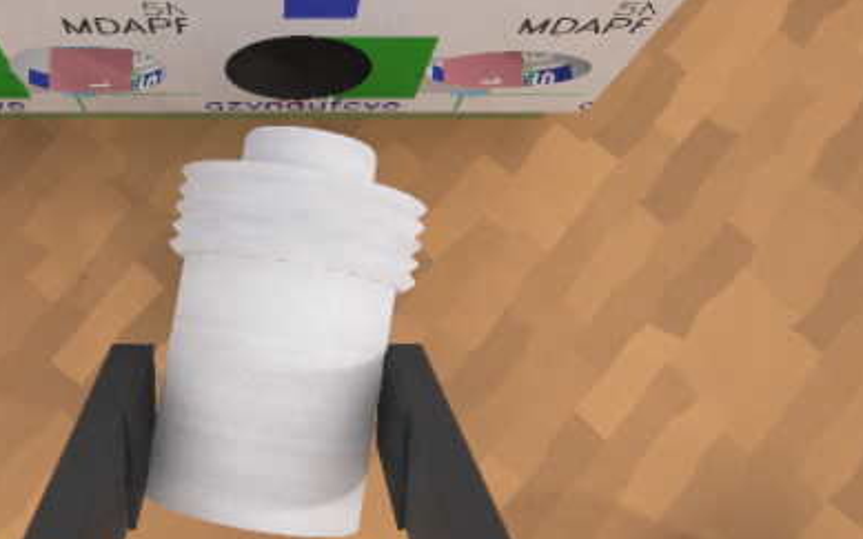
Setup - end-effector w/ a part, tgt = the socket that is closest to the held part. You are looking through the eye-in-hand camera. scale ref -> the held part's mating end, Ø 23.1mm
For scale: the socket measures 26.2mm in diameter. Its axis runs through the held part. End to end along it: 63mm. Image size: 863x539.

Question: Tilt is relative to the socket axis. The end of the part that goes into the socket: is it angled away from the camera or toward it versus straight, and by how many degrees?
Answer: Toward the camera, 7°

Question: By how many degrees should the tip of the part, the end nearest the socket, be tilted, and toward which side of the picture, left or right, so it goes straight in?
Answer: 10° to the left

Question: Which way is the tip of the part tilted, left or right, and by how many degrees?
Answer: Right, 10 degrees

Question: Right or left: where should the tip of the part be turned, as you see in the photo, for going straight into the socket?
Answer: left

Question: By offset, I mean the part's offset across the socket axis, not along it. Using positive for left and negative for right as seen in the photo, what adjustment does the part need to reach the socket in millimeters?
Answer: +2.2 mm

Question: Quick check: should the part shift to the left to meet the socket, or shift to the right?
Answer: It should shift to the left.

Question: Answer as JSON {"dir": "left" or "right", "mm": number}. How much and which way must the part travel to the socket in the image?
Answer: {"dir": "left", "mm": 2.2}
